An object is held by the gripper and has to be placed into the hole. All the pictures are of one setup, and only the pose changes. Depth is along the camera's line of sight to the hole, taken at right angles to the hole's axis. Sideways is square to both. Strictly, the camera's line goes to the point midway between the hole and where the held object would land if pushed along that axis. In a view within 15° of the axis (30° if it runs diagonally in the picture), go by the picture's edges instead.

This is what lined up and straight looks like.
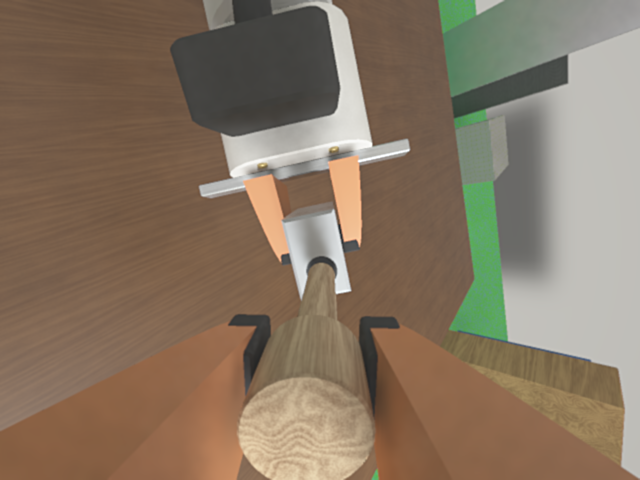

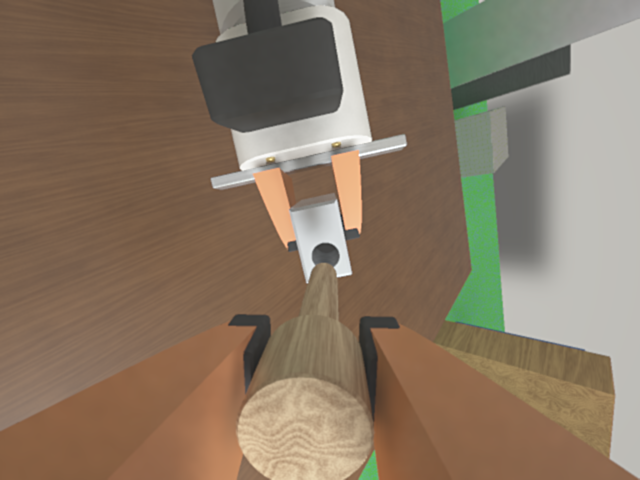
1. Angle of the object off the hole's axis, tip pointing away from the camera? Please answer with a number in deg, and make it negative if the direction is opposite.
1
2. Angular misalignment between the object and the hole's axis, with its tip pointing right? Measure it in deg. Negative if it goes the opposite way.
1
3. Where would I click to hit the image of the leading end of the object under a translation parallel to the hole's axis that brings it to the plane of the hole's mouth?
[324, 261]

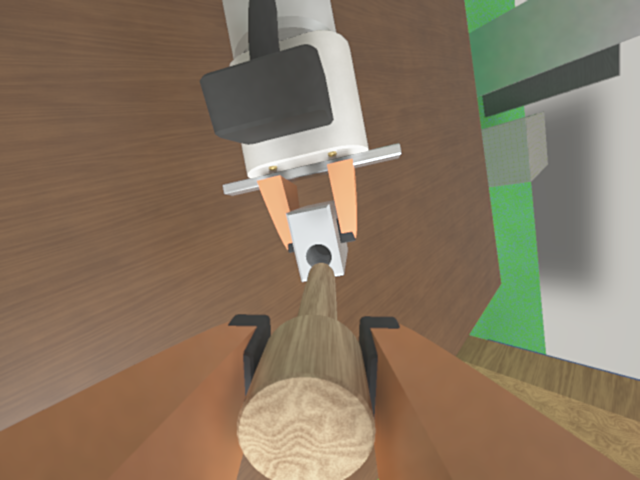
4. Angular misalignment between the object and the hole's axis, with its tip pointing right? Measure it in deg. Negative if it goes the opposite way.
-5
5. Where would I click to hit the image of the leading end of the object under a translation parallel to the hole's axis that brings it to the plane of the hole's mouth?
[328, 258]

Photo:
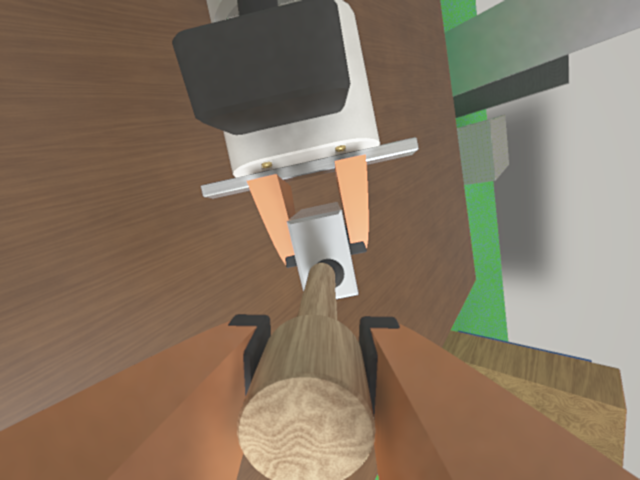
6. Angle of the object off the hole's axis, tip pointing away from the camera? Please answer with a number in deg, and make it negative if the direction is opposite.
0
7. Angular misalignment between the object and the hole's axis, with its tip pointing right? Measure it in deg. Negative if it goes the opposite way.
0
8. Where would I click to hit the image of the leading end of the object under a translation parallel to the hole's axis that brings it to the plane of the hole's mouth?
[321, 274]

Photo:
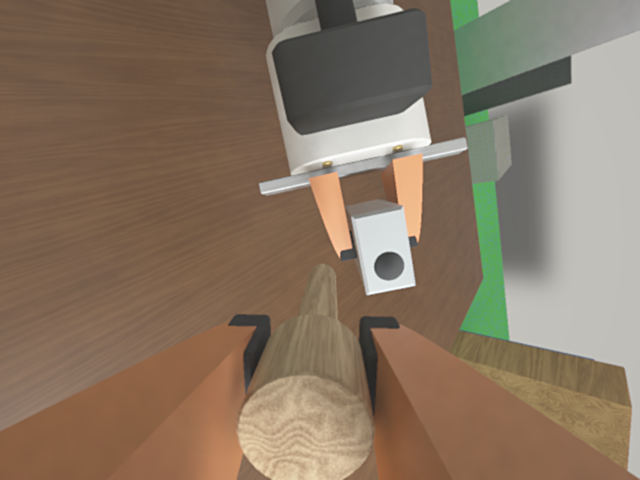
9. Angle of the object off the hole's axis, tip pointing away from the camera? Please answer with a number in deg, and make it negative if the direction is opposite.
1
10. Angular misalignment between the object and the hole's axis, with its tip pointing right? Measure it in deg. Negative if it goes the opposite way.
0
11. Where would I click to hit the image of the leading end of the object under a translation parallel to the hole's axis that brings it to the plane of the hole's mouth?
[323, 269]

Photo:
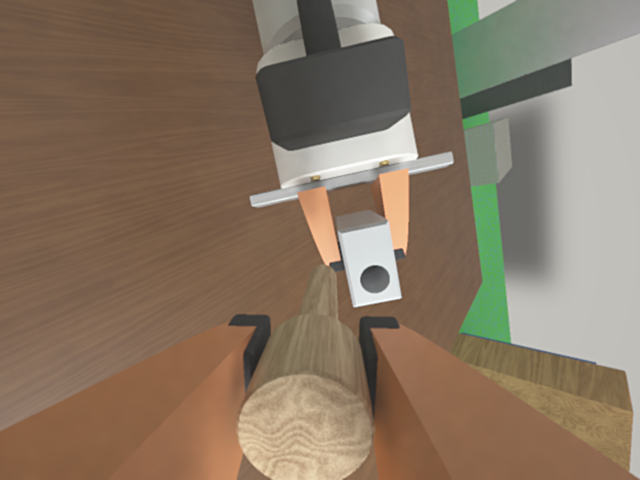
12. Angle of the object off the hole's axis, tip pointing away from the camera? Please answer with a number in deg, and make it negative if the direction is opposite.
1
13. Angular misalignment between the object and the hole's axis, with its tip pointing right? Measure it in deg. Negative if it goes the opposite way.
0
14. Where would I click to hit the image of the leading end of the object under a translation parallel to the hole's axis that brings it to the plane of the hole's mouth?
[323, 269]
